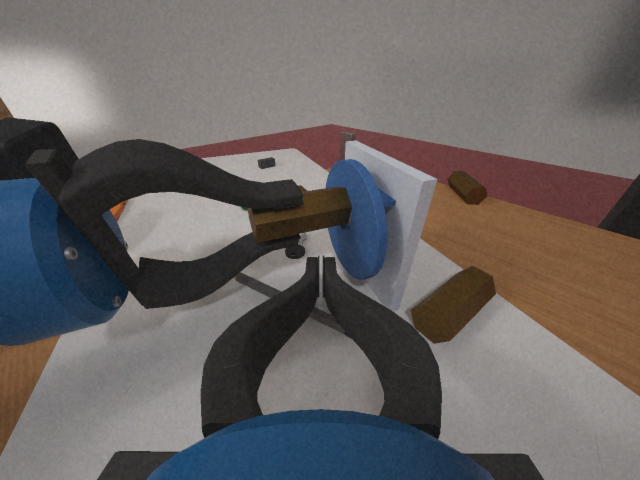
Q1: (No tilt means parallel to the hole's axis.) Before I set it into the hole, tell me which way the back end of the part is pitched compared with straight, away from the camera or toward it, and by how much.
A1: Toward the camera by 4.8°
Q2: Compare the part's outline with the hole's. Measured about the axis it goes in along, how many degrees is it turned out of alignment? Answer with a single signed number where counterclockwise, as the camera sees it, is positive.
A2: -11.4 degrees
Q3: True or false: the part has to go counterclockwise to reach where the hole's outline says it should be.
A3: True.
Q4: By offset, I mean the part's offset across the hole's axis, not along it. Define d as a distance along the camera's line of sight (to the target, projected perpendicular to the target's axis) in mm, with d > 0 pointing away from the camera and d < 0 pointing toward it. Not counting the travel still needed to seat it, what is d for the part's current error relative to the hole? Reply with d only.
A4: -3.5
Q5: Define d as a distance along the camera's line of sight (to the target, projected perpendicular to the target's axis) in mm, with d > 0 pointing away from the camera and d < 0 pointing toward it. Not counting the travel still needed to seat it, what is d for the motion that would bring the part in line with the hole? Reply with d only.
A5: 3.5
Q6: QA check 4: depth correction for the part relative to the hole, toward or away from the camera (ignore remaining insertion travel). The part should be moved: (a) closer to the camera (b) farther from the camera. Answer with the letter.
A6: b
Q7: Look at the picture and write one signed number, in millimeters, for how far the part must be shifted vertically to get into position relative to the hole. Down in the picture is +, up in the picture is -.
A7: +5.1 mm
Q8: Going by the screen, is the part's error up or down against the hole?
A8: The error is up on the screen.
